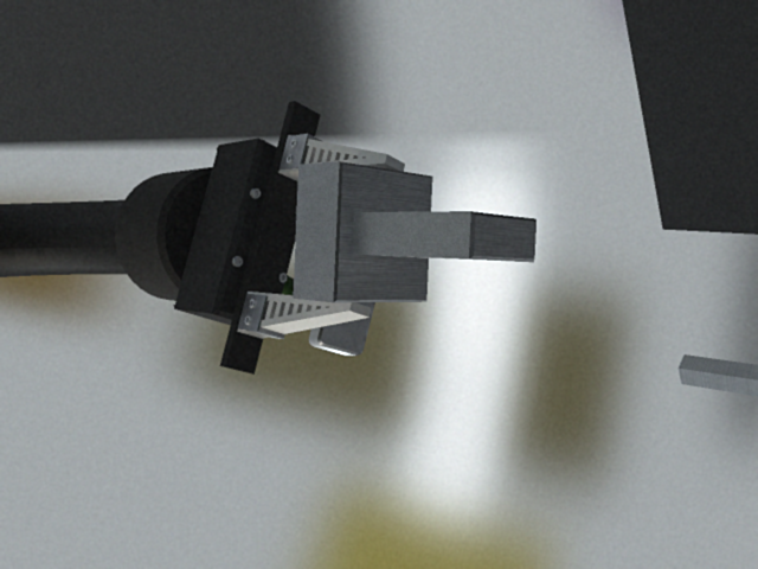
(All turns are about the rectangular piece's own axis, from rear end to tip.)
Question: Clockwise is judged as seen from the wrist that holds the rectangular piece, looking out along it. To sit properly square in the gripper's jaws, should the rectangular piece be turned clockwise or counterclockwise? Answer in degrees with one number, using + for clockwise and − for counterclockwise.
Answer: -15
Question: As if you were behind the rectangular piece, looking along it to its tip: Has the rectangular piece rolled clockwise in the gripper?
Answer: yes
